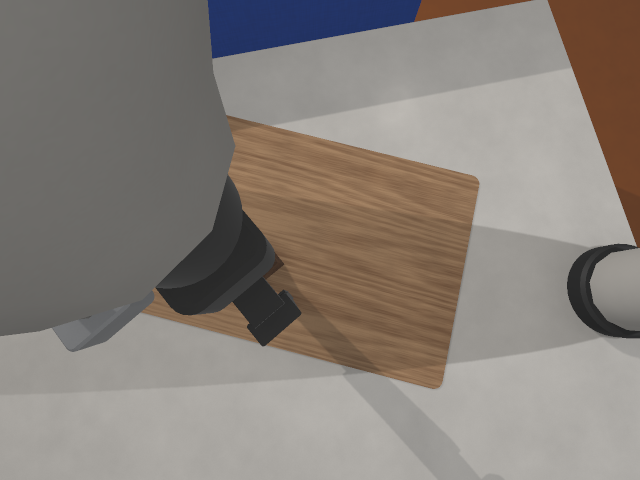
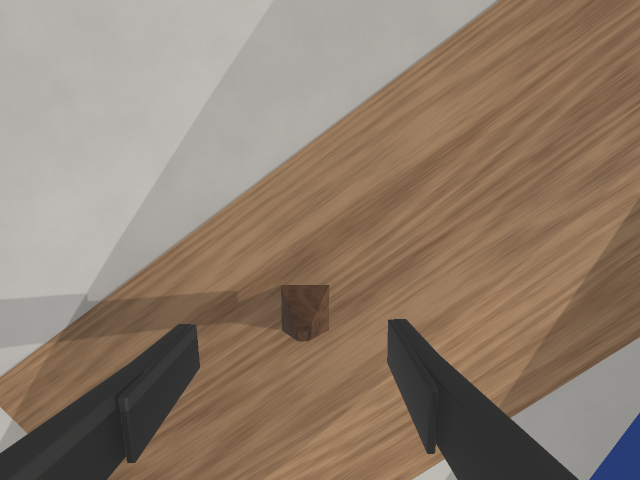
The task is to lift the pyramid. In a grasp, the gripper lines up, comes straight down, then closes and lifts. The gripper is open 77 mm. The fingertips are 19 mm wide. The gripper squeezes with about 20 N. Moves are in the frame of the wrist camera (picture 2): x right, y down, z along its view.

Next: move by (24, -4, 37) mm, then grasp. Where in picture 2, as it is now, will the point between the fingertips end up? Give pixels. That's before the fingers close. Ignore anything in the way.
(344, 310)

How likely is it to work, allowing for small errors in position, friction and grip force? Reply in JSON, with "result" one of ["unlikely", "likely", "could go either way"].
{"result": "likely"}
